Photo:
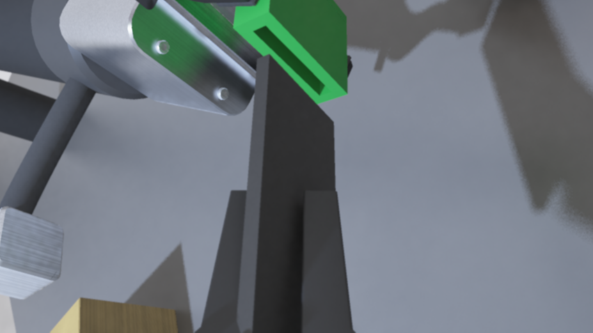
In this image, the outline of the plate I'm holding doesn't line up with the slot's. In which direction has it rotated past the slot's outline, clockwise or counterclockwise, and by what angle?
Clockwise, 2°.

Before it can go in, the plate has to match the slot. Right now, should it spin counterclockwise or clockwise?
counterclockwise

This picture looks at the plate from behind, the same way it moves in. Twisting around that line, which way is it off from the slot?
Clockwise.

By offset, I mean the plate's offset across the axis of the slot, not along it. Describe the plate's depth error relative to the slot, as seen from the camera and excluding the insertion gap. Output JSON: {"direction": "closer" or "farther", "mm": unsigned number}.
{"direction": "closer", "mm": 2}

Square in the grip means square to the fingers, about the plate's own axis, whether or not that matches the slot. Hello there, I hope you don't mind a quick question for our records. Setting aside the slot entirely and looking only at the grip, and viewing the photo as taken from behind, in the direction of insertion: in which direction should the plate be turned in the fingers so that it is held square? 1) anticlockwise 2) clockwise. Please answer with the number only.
2

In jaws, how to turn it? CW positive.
+30°

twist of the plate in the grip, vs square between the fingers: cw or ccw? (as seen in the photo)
ccw

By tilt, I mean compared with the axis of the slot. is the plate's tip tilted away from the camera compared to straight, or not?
yes

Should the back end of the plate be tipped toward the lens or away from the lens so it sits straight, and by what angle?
Away from the lens, 3°

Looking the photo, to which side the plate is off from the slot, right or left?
Right

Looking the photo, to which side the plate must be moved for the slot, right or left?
Left
